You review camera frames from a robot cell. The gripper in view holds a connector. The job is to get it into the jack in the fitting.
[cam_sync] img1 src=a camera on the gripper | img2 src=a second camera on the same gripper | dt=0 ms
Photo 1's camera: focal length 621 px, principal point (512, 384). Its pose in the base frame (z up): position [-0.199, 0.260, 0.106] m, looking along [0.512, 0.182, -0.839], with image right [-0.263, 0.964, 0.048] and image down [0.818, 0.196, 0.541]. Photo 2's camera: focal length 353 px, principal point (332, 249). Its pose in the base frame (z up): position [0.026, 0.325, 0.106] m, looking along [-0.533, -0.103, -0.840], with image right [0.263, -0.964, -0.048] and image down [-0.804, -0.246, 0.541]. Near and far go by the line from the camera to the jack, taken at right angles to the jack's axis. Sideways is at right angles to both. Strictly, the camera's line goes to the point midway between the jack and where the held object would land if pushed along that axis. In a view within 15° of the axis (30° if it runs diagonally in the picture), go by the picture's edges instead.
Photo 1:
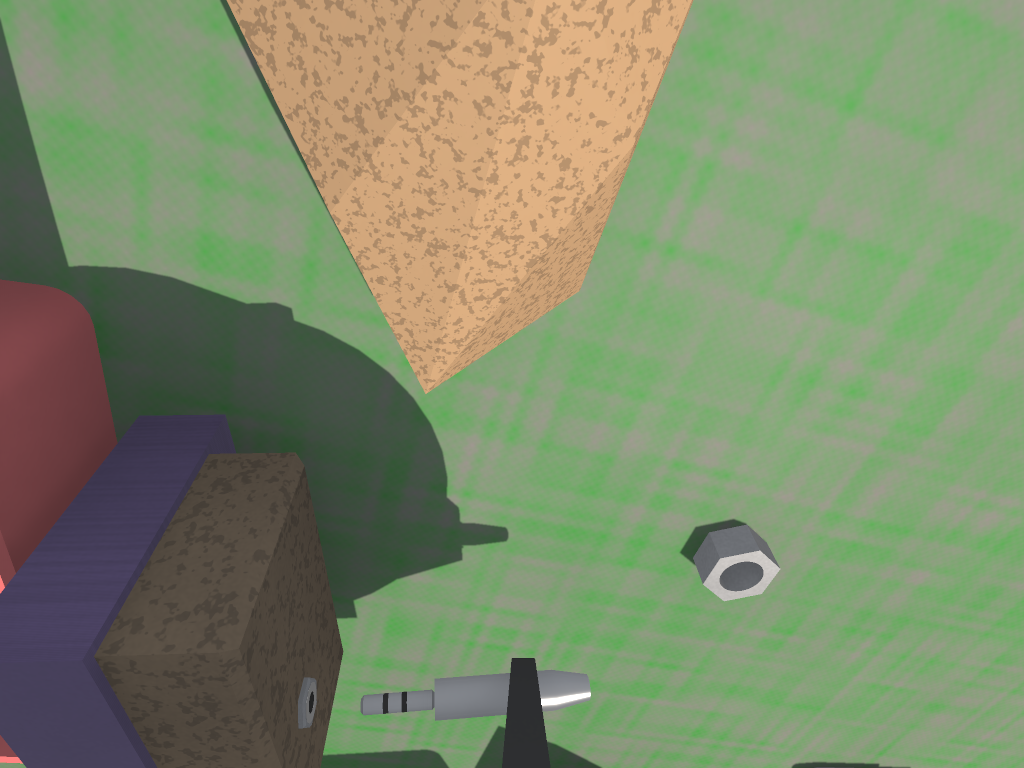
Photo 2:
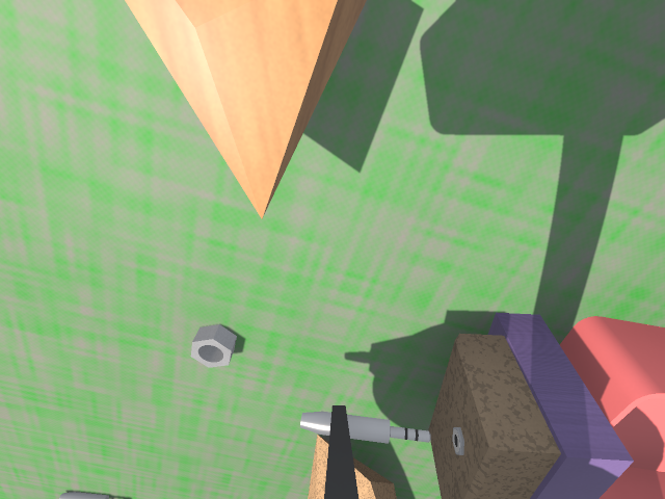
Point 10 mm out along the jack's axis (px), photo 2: (426, 439)

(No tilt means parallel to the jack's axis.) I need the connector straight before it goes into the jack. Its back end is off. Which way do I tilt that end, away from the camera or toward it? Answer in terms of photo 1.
Toward the camera.

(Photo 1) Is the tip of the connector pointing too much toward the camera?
Yes
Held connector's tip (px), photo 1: (361, 705)
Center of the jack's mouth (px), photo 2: (456, 440)

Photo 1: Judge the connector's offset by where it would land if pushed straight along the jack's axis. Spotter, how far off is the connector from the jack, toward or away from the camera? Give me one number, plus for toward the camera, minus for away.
-1.3 mm

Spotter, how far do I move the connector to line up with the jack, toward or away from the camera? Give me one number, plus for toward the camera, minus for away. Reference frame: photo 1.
+1.3 mm
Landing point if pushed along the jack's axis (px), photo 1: (312, 707)

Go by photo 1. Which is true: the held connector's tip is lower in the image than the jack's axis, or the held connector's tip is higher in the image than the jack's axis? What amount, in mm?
Lower, 0.8 mm

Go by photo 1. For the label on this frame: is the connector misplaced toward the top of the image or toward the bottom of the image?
Bottom
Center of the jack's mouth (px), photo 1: (311, 702)
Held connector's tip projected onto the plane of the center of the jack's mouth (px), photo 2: (457, 438)
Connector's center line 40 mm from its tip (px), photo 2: (313, 421)
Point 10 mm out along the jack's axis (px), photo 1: (364, 700)
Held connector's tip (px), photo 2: (429, 436)

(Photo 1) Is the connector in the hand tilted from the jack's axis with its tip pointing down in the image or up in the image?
Down

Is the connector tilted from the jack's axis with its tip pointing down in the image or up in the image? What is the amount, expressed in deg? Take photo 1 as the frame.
Down, 2°
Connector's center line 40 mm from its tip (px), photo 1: (566, 688)

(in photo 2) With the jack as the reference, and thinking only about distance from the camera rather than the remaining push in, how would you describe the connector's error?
Closer to the camera than the target
